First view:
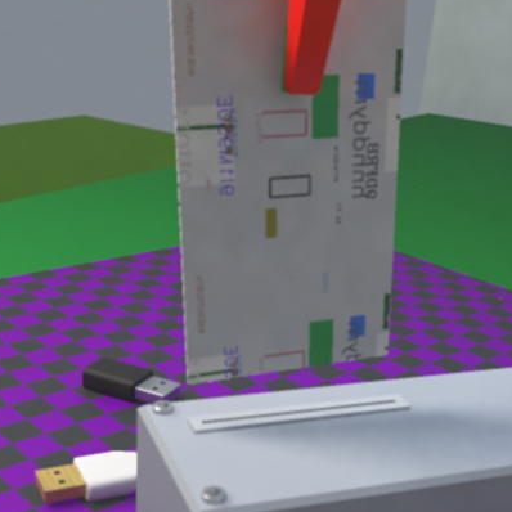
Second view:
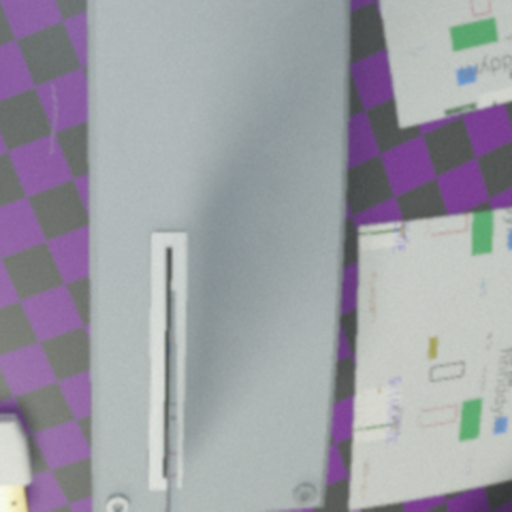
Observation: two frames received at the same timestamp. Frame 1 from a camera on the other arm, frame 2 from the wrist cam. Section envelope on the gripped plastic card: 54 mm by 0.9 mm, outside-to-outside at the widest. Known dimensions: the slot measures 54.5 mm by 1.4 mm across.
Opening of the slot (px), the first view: (302, 411)
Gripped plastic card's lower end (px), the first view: (291, 368)
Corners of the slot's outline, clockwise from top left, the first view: (204, 420), (391, 400), (393, 402), (206, 423)
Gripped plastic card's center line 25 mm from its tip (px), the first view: (291, 271)
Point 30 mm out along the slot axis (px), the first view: (314, 301)
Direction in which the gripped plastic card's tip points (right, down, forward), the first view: [0.02, 0.92, 0.40]
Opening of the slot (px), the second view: (167, 369)
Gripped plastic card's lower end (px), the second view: (170, 413)
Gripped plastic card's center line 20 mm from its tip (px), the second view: (170, 468)
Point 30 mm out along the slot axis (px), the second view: (182, 437)
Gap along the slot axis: 12 mm
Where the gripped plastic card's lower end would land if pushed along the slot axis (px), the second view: (165, 387)
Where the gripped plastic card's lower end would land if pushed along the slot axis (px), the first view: (286, 412)
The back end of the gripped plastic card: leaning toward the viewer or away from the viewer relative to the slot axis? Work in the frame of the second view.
Away
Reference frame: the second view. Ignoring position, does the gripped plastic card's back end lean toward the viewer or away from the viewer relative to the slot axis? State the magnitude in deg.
Away, 2.1°
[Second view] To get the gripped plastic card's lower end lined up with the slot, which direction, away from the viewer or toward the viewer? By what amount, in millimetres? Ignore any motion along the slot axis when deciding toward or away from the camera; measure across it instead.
Toward, 4 mm
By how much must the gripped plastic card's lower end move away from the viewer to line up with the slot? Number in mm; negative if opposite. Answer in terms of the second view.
-4
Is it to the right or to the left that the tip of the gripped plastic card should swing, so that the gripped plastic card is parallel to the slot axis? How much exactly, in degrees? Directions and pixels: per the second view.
Left, 5.7°
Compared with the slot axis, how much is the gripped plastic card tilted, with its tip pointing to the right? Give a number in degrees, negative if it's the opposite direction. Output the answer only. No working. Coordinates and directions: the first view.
5.1
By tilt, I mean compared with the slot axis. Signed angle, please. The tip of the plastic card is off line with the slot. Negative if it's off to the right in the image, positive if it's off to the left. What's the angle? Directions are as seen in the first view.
-5.1°
